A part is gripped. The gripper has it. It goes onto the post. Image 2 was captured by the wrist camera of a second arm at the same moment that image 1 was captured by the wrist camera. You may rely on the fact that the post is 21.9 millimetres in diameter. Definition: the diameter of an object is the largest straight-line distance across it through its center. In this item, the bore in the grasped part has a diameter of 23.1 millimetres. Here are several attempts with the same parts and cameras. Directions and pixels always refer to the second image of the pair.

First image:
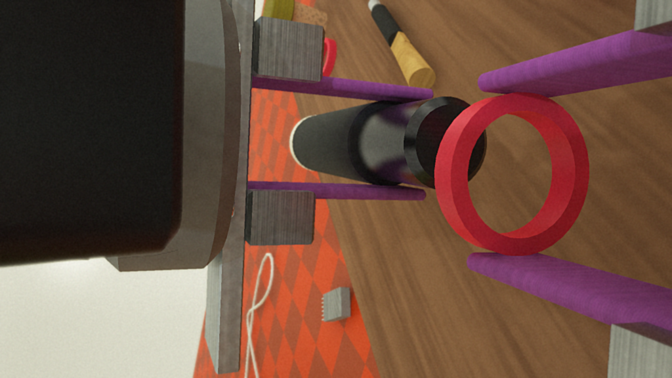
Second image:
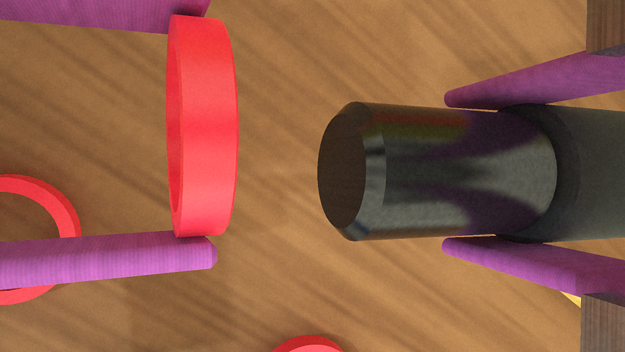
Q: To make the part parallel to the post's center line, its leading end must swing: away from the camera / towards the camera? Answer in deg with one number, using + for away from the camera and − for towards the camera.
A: 0
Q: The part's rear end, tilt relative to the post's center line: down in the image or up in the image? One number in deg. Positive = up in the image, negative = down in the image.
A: -2
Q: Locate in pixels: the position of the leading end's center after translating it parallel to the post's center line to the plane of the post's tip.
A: (337, 135)
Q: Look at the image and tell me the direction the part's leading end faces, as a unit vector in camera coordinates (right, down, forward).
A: [0.93, -0.03, 0.37]

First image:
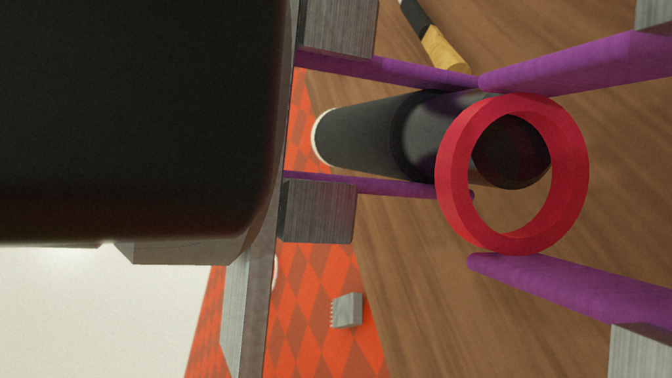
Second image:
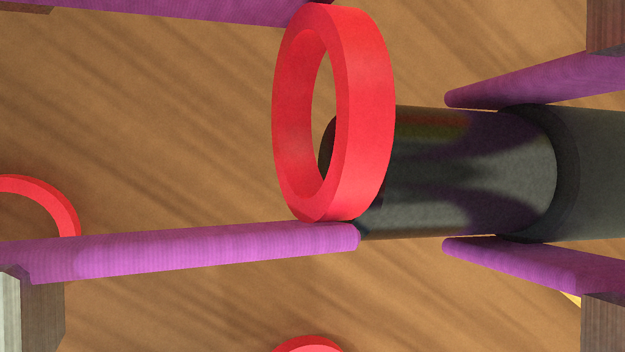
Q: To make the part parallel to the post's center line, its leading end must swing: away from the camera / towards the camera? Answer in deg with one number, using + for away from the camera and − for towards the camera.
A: 0
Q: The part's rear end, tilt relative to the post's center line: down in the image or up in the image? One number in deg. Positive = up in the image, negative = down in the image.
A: -2
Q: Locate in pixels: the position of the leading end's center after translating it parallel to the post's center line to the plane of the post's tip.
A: (353, 117)
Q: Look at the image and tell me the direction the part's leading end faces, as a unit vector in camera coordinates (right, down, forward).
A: [0.93, -0.03, 0.37]
